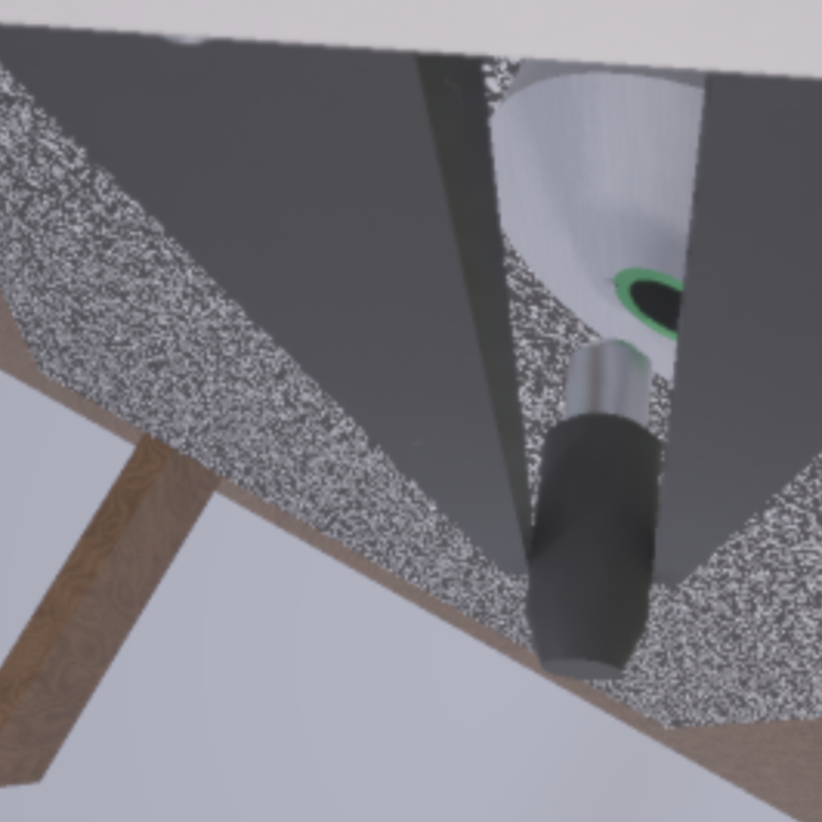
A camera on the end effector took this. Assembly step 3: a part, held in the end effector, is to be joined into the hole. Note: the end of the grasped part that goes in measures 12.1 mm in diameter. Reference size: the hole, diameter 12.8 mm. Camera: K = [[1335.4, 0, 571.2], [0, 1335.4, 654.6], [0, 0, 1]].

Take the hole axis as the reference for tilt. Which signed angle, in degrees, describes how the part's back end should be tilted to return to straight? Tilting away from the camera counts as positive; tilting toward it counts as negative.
+7°
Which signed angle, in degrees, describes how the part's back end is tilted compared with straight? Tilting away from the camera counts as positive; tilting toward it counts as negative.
-7°
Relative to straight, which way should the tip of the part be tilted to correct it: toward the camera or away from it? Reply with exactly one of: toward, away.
toward
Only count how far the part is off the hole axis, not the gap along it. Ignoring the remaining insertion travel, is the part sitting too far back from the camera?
Yes.
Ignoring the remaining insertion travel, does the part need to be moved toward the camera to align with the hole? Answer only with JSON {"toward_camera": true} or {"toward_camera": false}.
{"toward_camera": true}
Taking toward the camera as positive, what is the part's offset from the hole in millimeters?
-5.2 mm
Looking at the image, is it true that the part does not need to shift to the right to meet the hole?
No
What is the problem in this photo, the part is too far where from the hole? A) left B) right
A
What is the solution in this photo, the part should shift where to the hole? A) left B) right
B
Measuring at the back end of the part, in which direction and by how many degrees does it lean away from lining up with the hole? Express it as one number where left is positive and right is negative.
-21°
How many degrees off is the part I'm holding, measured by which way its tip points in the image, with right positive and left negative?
-21°
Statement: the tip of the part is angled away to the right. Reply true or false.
false
